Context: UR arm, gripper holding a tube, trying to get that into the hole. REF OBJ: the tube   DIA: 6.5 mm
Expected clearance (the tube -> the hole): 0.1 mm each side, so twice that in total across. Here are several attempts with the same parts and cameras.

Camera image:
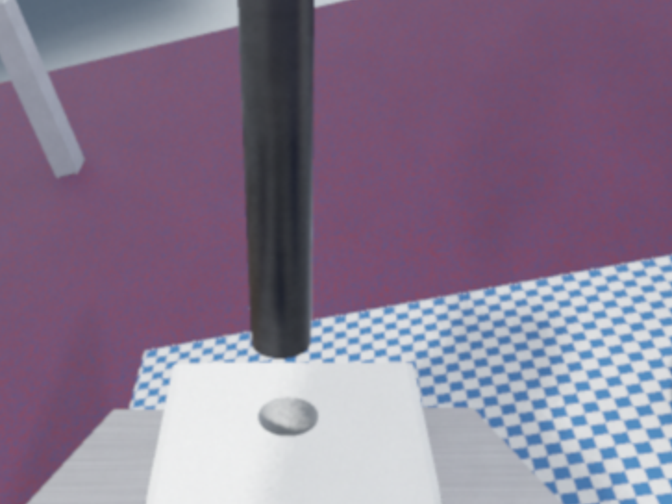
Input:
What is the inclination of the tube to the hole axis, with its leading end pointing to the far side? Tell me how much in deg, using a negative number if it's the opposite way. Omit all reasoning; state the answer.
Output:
0
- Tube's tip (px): (281, 341)
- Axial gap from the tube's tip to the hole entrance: 7.4 mm

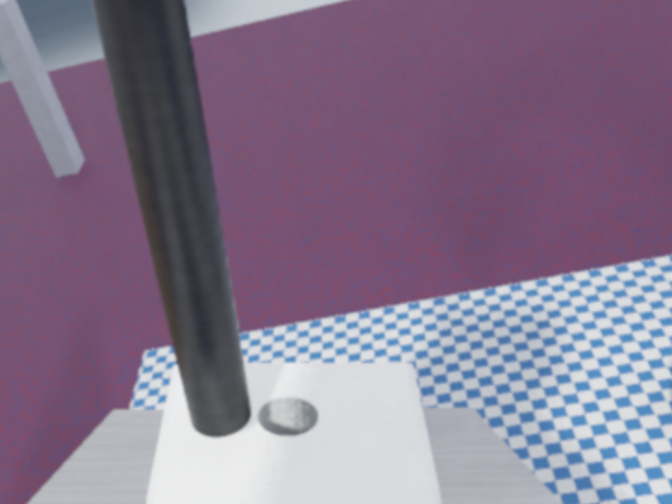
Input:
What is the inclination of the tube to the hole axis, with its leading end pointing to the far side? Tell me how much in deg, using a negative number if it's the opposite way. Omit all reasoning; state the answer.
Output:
6
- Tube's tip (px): (221, 414)
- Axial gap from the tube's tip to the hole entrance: 2.7 mm

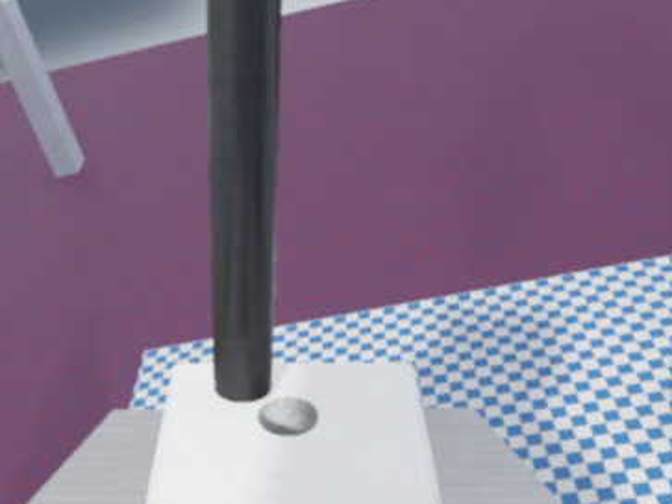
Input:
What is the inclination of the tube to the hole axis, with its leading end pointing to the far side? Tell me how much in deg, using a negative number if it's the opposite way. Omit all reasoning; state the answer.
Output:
-3
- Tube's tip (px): (242, 386)
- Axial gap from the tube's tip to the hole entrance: 1.5 mm

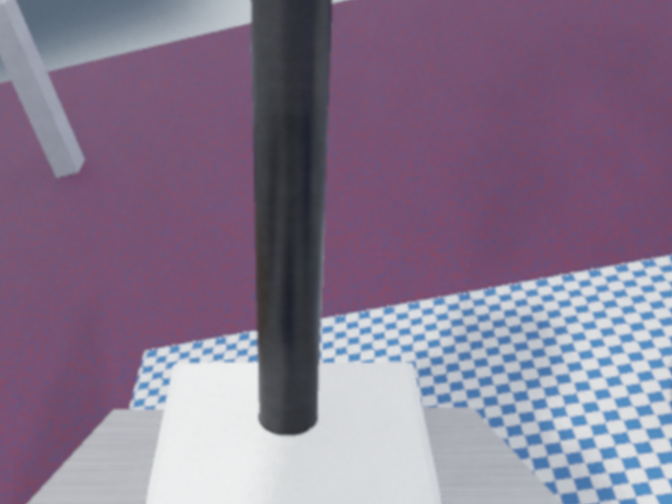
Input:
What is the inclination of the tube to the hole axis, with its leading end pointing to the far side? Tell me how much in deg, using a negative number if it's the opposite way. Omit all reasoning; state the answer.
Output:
1
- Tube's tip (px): (288, 414)
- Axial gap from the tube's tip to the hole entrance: 0.2 mm

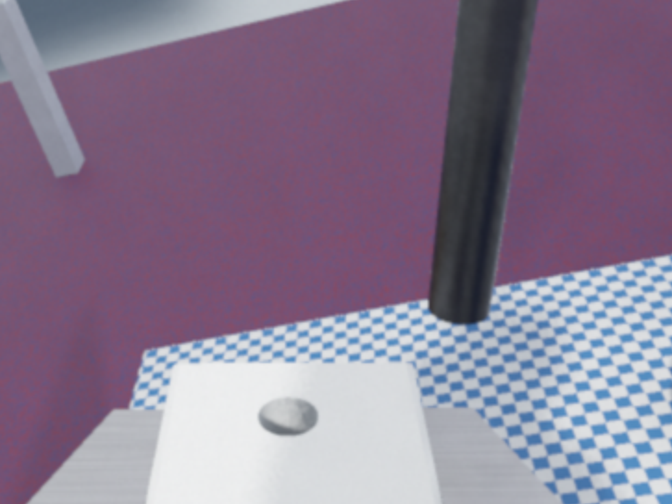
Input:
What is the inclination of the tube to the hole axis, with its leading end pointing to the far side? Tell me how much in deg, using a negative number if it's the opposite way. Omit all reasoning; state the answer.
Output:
0
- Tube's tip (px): (458, 308)
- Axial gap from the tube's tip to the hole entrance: 11.6 mm
